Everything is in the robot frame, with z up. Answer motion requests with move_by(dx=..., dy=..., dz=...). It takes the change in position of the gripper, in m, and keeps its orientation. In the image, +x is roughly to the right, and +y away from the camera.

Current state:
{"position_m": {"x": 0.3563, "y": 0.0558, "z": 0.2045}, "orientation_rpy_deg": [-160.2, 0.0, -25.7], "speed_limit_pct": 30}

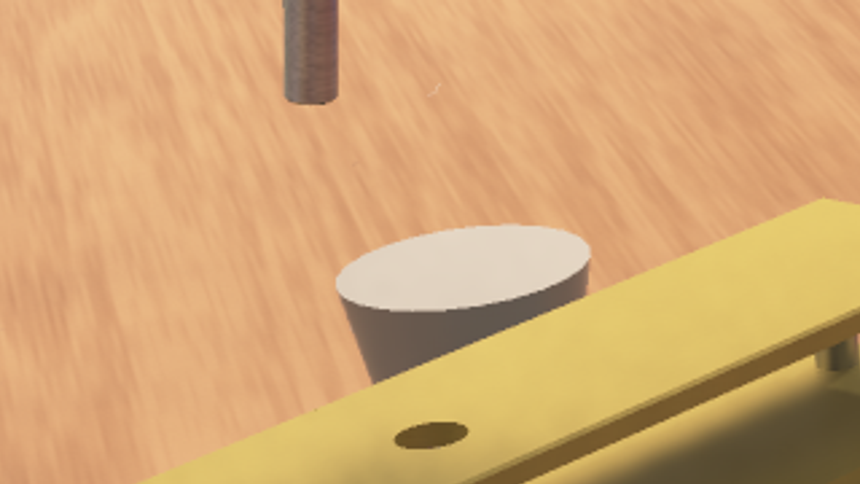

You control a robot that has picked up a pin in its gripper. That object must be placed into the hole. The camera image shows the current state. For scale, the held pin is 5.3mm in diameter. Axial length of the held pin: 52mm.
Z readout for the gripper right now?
0.2045 m

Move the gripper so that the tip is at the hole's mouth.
move_by(dx=0.0077, dy=-0.0128, dz=-0.0312)

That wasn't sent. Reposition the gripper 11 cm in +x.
move_by(dx=0.1100, dy=0.0000, dz=0.0000)
